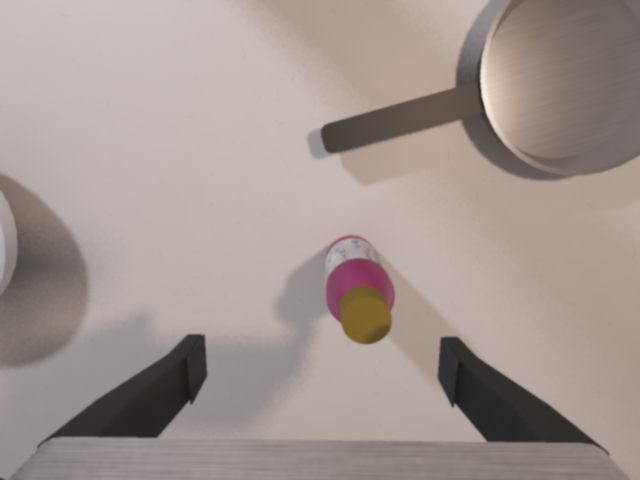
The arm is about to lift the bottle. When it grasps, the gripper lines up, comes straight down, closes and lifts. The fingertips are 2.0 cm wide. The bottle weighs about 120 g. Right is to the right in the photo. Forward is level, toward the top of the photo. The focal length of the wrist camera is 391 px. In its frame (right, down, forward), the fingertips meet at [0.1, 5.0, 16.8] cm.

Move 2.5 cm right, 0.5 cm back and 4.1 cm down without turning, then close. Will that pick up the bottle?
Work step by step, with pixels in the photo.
Open fingertips: [276, 326] and [463, 327]
Their height above the table: 13.2 cm
Way in: clear.
Between the pads: nothing. They close 0.6 cm short of it.
Answer: No

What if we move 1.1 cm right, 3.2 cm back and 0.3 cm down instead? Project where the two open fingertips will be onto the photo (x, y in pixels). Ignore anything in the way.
[235, 417] and [456, 420]

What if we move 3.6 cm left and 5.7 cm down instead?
[173, 305] and [347, 307]
